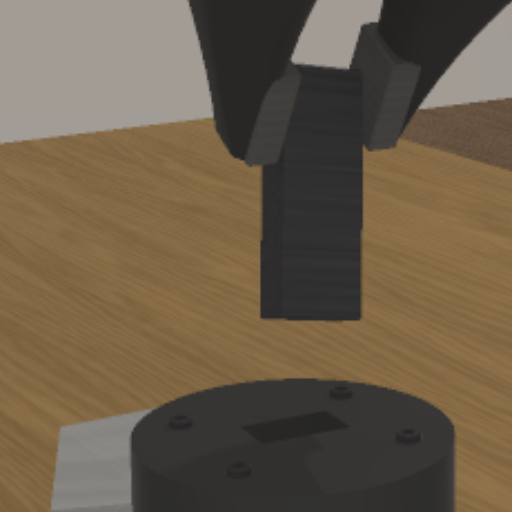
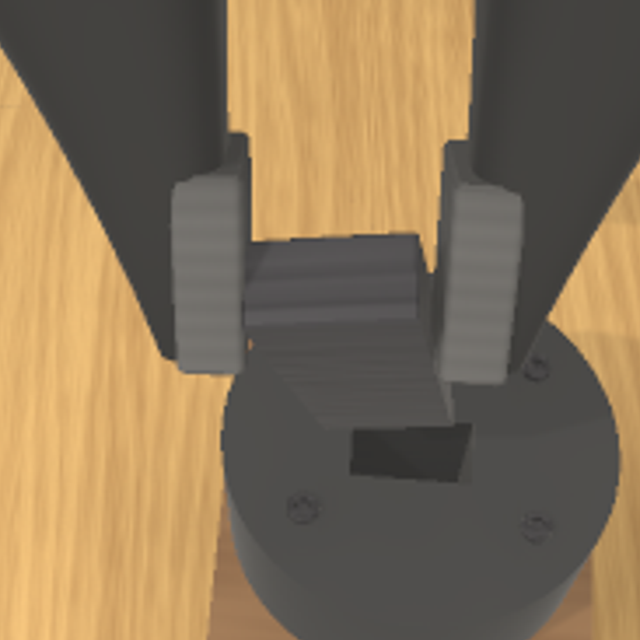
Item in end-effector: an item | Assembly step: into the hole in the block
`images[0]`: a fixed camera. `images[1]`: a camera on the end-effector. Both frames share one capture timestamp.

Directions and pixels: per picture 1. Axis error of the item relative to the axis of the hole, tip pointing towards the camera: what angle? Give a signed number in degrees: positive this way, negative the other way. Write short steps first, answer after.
If it were straight, the item would be seen about 73° from end-on
It's seen about 92° from end-on
Its tail end leans 92 - 73 = 19° away from the camera, so its tip points towards the camera
So: 19

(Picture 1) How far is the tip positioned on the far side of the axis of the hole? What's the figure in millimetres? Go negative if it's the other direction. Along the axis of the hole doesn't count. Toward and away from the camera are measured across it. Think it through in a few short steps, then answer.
Picture 1: tip at (311, 319), hole at (295, 426)
Picture 2: tip at (388, 395), hole at (412, 448)
Let g be the gap along the axis, d the offset away from picture 1's camera, and s the offset to the right in picture 1
s ≈ 3.0 mm
In picture 1 it looks 18.1 mm out along the axis: 0.94 g + 0.35 d = 18.1
In picture 2 it looks 5.9 mm out along the axis: 0.47 g - 0.84 d + 0.28 s = 5.9
Solving: g = 17.8 mm, d = 3.9 mm
So: 3.9

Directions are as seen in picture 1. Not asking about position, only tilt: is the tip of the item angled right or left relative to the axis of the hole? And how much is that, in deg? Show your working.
Tip at (311, 319)
30 mm back along its center line: (312, 147)
If it were straight, that would be at (308, 150)
The difference has a component of 4.3 px right
At about 5.76 px/mm, that's 4.3 / 5.76 = 0.7 mm
Its tail end leans asin(0.7 / 30) = 1° that way, so its tip points left
So: Left, 1°
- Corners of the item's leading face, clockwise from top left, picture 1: (259, 319), (282, 317), (362, 320), (338, 321)
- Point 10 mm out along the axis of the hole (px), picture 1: (294, 371)
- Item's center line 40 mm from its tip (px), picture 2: (336, 293)
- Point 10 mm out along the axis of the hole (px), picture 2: (419, 413)
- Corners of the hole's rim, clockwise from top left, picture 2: (353, 414), (473, 424), (472, 484), (349, 474)
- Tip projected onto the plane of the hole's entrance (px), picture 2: (379, 460)
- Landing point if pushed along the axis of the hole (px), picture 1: (312, 418)
